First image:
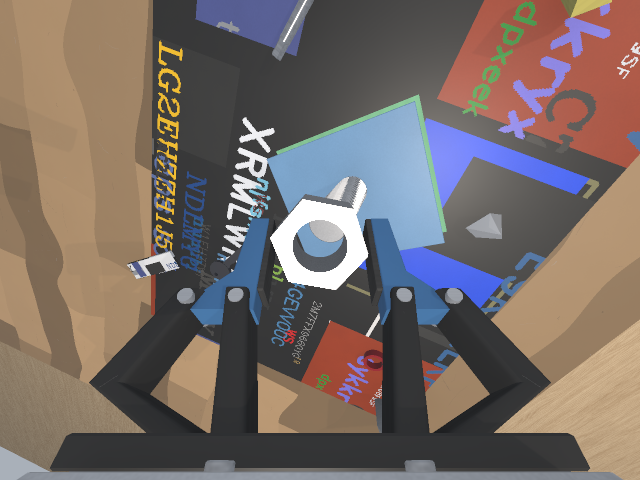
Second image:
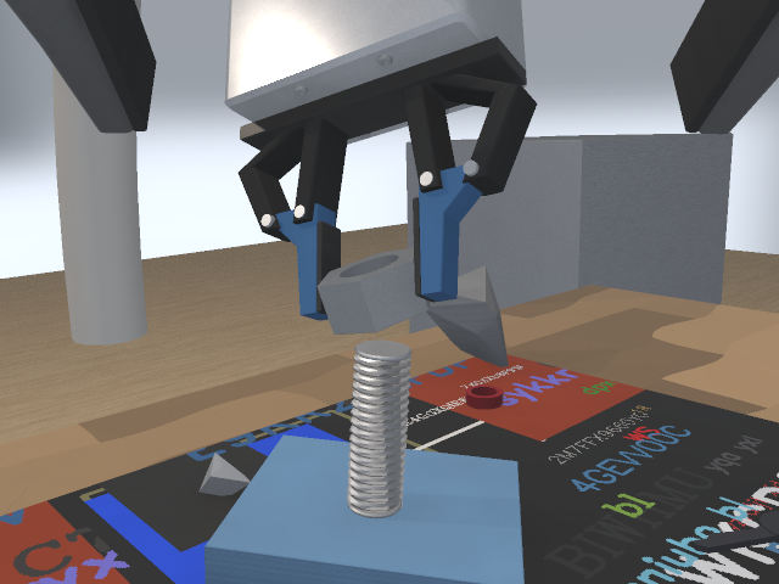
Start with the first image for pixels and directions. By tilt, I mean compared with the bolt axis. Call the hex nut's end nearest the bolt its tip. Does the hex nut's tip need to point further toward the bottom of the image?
No
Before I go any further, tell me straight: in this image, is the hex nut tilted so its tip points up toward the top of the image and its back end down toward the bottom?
No
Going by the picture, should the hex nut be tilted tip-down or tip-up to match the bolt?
tip-up
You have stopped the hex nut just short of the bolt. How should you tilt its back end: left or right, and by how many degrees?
Left, 17°
